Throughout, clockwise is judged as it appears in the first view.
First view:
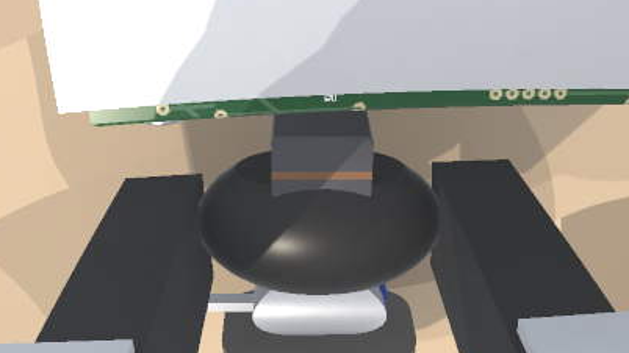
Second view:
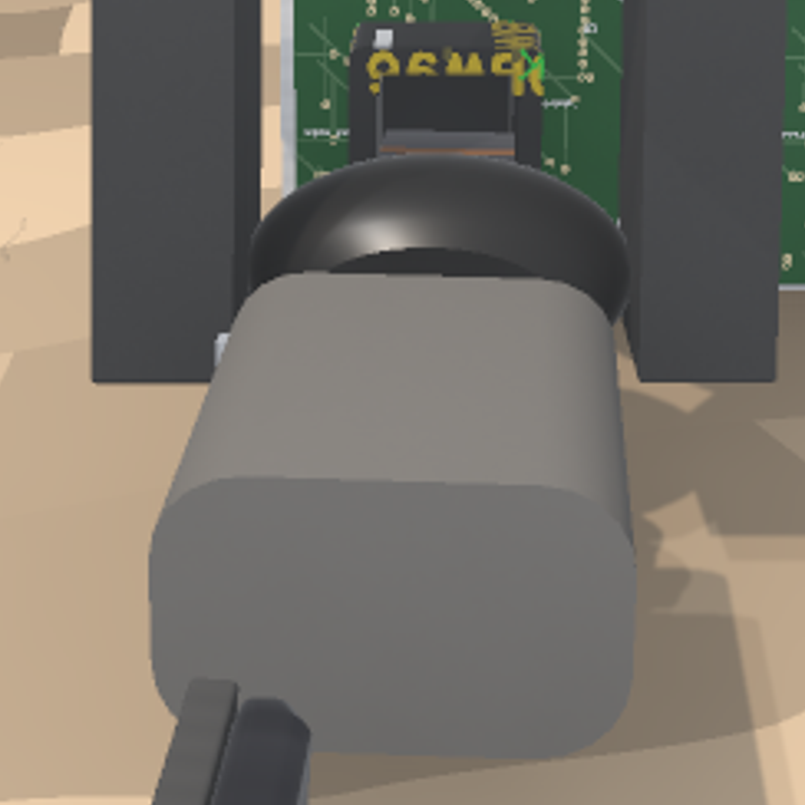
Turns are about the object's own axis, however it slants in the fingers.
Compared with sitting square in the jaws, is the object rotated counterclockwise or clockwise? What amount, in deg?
0°
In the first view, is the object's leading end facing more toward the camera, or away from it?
toward
